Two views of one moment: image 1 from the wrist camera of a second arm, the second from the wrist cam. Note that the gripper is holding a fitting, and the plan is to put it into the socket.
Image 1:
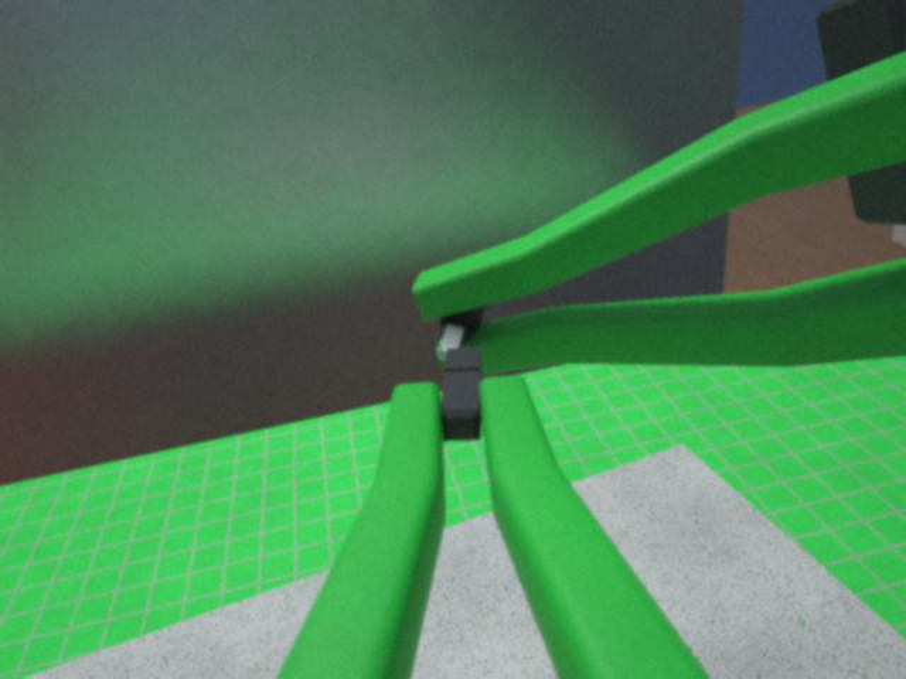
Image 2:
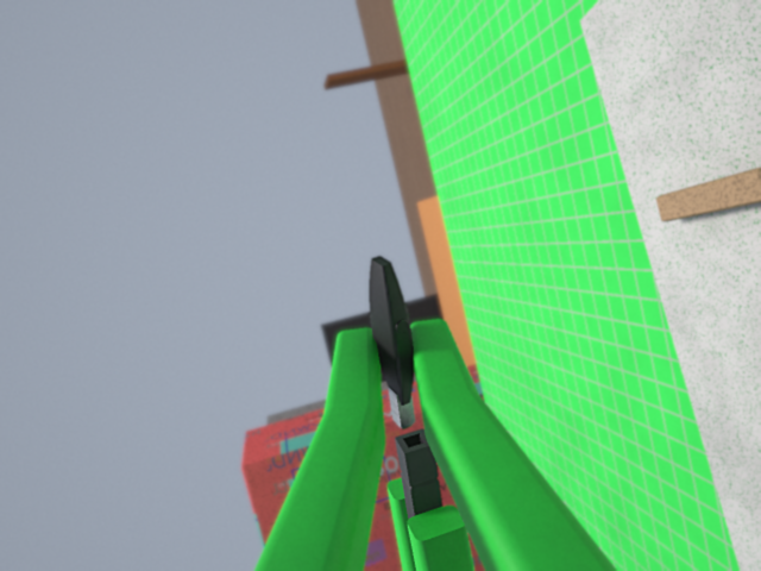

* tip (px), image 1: (447, 356)
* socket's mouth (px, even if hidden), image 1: (465, 362)
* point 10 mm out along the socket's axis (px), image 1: (466, 339)
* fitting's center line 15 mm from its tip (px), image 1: (458, 323)
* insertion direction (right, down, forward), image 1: [-0.05, 0.46, -0.89]
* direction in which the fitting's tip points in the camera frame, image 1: [-0.16, 0.47, -0.87]
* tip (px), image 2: (404, 425)
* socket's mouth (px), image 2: (414, 440)
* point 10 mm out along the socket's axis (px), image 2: (407, 400)
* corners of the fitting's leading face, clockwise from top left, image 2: (398, 425), (406, 421), (411, 426), (403, 430)
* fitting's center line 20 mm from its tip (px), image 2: (394, 350)
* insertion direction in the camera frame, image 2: [0.15, 0.93, 0.33]
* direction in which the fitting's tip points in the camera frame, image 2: [0.13, 0.89, 0.44]
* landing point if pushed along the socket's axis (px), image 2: (405, 432)
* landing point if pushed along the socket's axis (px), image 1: (446, 360)

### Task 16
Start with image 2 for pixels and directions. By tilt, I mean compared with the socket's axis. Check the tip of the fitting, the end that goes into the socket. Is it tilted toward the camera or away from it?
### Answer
Away from it

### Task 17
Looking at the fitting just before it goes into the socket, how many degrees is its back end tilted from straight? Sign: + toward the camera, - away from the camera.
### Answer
+7°

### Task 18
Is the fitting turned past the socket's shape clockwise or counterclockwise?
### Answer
counterclockwise

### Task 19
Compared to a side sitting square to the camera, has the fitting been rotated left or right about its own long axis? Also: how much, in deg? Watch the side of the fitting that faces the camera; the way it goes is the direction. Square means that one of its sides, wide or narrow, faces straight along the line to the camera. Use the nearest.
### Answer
Hard to tell from this view: somewhere between 20° right and 48° right. I'd look again from closer, or from another side.

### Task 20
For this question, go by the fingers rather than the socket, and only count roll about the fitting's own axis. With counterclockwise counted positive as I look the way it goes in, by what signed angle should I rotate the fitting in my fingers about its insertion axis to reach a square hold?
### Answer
-26°

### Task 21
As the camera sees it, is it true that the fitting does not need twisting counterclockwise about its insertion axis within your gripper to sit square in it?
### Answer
Yes

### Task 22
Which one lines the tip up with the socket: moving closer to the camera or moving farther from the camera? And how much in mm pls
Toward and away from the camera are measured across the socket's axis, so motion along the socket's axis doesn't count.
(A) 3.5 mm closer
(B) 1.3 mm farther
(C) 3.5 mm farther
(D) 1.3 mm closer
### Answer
A

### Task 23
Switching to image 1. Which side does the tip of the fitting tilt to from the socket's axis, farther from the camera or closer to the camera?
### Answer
farther

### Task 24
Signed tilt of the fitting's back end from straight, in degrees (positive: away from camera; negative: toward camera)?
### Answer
-2°
